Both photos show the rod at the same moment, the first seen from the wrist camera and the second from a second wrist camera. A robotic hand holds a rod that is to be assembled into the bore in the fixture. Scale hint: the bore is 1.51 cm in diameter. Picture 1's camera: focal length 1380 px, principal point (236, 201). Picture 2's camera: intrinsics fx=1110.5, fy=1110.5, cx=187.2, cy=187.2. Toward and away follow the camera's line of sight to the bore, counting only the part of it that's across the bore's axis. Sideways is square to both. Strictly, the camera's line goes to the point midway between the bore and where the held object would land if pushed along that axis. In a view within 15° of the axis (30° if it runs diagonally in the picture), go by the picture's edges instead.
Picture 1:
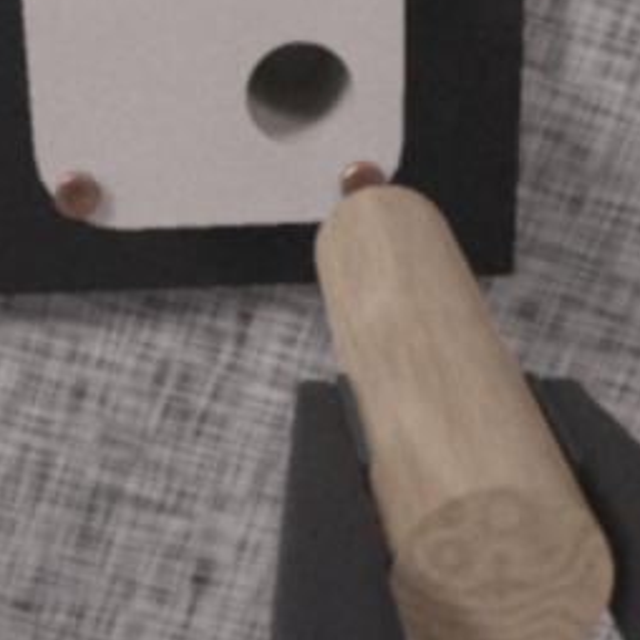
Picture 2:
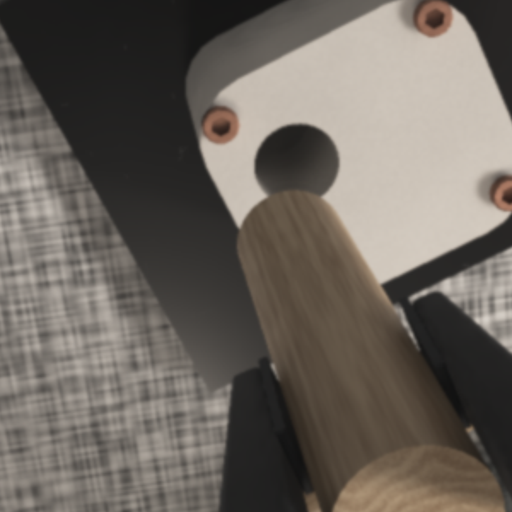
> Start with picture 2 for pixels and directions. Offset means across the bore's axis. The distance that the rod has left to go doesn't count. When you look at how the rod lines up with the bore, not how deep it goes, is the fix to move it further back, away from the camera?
Yes

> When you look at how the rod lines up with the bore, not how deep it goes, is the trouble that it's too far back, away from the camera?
No

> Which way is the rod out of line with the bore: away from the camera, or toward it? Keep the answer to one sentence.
It is out of line toward the camera.

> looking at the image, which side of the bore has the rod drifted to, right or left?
left

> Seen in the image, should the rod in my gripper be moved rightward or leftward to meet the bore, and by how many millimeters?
Rightward, 5.8 mm
